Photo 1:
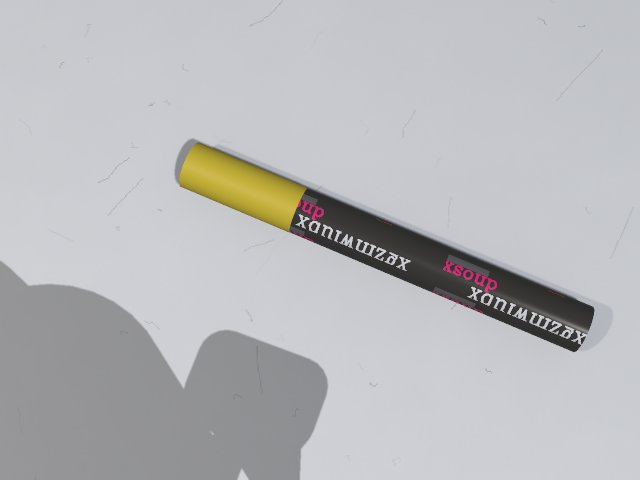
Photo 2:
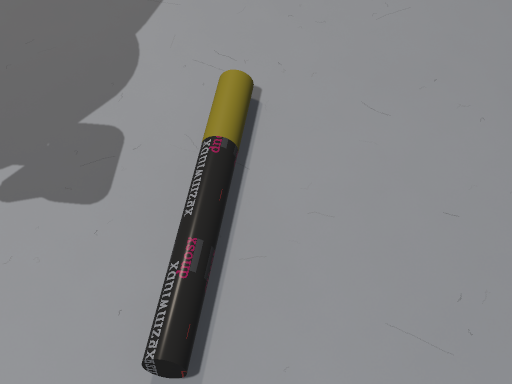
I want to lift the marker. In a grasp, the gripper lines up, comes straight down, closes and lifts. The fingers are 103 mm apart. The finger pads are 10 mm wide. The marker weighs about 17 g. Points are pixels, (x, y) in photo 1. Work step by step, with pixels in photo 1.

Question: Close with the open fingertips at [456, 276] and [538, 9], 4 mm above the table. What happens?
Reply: Way in: a finger hits the marker at [475, 277].
Answer: A finger hits the marker on the way in.
